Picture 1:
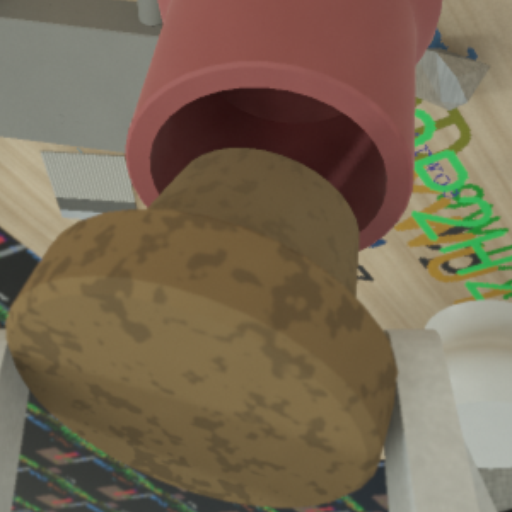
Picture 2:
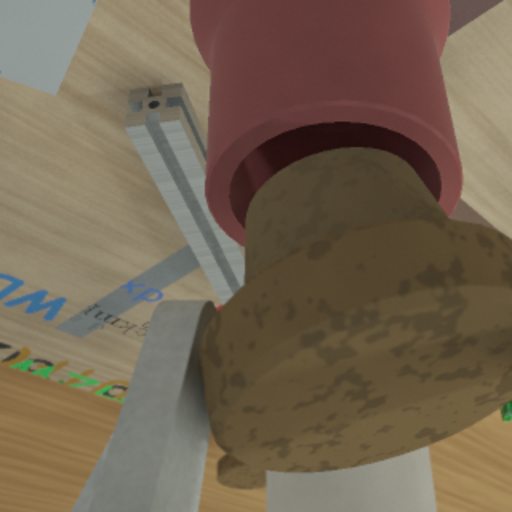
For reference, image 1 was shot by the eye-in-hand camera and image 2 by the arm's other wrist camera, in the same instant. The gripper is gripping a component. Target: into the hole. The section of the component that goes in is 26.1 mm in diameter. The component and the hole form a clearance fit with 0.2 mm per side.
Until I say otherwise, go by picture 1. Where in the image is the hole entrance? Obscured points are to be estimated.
(266, 181)

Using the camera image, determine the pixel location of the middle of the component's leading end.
(264, 222)

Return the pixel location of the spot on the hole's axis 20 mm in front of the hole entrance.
(241, 329)

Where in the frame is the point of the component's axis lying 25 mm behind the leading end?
(183, 412)

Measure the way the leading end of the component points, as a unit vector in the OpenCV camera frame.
[0.31, -0.74, 0.60]

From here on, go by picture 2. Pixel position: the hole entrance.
(337, 197)

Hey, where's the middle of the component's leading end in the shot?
(335, 210)

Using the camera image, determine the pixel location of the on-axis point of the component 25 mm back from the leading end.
(394, 395)

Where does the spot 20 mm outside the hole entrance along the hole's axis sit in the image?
(348, 336)

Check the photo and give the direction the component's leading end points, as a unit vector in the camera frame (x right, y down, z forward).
[-0.31, -0.78, 0.54]

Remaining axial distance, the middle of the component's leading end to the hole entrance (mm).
4.0 mm

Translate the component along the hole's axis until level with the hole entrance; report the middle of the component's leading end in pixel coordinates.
(333, 185)

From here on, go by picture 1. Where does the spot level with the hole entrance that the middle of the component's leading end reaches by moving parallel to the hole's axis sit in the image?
(269, 195)

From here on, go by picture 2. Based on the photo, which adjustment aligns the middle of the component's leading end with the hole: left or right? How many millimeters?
right, 0.4 mm

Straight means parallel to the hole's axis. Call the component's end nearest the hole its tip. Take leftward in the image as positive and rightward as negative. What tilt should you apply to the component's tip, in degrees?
-10°

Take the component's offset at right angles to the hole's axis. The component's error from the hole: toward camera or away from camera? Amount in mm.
Toward camera, 2.4 mm.

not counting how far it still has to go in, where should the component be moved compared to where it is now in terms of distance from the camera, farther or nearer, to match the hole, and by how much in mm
farther, 2.4 mm
